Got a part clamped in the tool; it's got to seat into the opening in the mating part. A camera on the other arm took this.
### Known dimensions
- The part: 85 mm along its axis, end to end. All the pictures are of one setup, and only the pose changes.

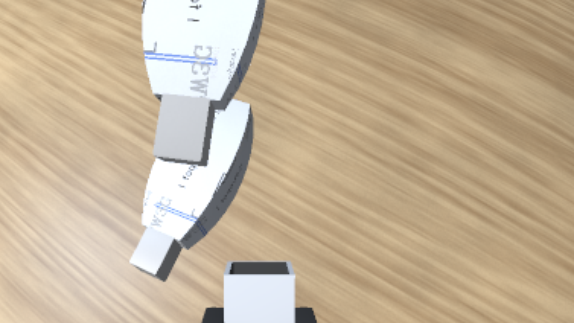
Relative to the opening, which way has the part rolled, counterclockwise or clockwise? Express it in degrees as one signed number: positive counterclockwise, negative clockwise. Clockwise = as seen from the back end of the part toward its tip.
-2.0
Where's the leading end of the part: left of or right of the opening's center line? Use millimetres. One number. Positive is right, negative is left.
-20.1
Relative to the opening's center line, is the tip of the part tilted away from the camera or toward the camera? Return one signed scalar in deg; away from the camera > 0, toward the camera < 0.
-5.4
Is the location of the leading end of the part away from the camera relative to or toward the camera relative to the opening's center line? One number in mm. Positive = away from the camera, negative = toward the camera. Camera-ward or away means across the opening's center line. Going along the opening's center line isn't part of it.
16.8
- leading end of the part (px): [180, 161]
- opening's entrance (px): [259, 267]
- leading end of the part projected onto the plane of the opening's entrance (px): [182, 255]
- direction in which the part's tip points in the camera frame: [-0.13, 0.99, -0.04]

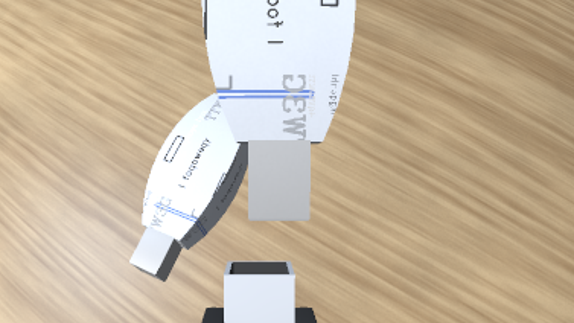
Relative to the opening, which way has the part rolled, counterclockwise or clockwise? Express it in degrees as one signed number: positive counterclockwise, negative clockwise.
-2.2
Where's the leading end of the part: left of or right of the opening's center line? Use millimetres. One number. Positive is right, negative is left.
4.6
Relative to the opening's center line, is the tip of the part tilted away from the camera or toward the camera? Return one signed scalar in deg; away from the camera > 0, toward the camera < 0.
0.0
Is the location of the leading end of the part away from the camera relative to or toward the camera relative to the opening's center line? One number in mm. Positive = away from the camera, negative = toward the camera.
-9.7
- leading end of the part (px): [278, 217]
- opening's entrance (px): [259, 267]
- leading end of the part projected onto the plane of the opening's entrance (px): [278, 276]
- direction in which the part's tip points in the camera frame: [0.00, 1.00, 0.07]

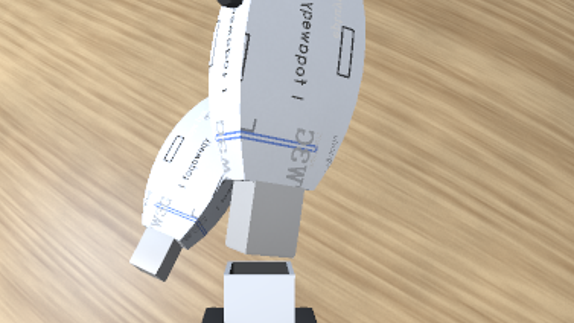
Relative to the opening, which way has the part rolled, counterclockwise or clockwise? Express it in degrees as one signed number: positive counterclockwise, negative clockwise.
24.8
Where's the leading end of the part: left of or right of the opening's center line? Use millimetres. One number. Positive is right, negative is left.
0.0
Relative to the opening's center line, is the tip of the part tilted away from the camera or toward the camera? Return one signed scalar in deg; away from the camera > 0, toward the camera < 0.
-4.1
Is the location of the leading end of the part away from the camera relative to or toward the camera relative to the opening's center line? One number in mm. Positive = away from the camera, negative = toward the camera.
0.1
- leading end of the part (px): [259, 252]
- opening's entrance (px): [259, 267]
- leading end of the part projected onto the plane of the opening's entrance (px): [259, 267]
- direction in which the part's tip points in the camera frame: [-0.14, 0.99, 0.00]

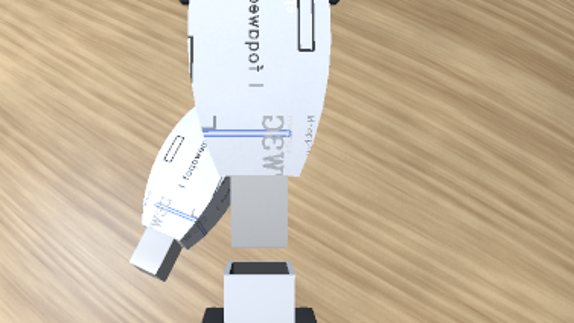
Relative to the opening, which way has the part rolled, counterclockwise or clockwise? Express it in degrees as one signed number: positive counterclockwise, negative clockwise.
0.0
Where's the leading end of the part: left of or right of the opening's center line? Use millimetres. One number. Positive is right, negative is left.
0.0
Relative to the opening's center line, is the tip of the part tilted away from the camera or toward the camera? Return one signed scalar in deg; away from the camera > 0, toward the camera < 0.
0.0
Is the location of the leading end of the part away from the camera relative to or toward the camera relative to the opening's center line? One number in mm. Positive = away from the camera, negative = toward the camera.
0.0
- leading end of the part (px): [259, 244]
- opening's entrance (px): [259, 267]
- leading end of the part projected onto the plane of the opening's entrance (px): [259, 267]
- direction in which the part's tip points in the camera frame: [0.00, 1.00, 0.07]

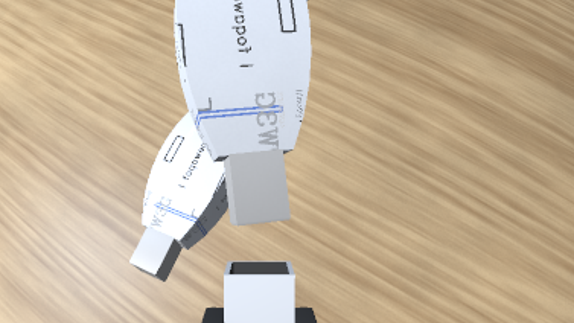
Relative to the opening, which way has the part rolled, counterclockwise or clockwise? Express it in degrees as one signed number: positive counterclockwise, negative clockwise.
10.1
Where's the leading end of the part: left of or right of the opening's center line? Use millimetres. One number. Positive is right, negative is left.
0.1
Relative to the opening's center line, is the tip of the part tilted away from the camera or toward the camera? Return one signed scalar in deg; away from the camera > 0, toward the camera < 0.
-4.7
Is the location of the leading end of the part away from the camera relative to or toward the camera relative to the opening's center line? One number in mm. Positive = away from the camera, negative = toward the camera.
2.9
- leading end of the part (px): [259, 222]
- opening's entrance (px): [259, 267]
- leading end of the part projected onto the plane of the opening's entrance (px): [259, 265]
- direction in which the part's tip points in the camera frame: [0.11, 0.99, -0.01]

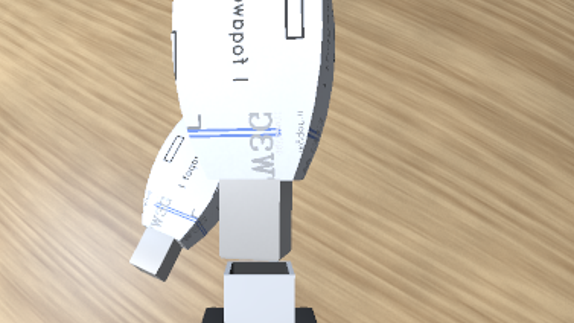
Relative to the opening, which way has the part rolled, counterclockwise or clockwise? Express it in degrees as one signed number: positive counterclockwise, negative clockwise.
-14.9
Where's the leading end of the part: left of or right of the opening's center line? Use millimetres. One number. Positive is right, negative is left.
-0.5
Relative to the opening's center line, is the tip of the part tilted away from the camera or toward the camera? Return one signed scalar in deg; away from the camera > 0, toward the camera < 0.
-1.2
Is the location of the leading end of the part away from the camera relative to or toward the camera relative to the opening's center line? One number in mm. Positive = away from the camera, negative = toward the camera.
-11.6
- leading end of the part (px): [256, 255]
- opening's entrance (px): [259, 267]
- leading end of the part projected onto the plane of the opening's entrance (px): [256, 278]
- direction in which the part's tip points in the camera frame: [-0.01, 1.00, 0.05]

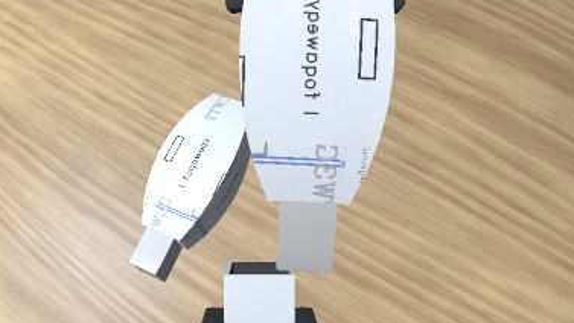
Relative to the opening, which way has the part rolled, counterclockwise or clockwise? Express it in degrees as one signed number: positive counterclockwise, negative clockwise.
-3.0
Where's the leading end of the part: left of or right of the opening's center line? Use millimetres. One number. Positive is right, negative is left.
10.8
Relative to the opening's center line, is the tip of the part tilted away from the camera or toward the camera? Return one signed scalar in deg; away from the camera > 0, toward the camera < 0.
10.1
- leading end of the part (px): [303, 261]
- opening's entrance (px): [259, 267]
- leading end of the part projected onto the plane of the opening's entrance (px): [303, 267]
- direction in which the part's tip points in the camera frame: [-0.03, 0.97, 0.24]

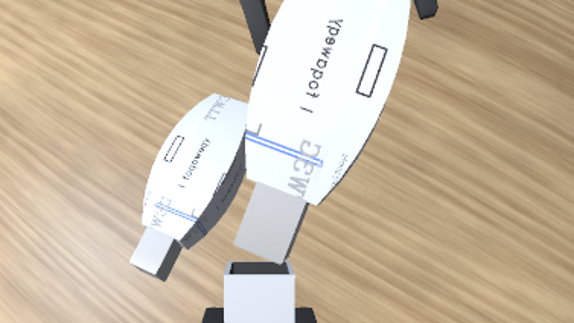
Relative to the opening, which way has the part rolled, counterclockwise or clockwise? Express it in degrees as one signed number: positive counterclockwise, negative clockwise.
-11.3
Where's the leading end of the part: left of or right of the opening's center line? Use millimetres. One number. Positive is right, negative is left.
0.6
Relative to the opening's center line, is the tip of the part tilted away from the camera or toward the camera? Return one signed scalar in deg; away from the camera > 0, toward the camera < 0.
0.6
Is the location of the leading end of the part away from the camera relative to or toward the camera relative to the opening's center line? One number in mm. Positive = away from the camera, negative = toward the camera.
6.6
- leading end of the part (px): [261, 252]
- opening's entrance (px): [259, 267]
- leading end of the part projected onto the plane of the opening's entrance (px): [261, 262]
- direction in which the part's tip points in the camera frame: [-0.35, 0.93, 0.07]
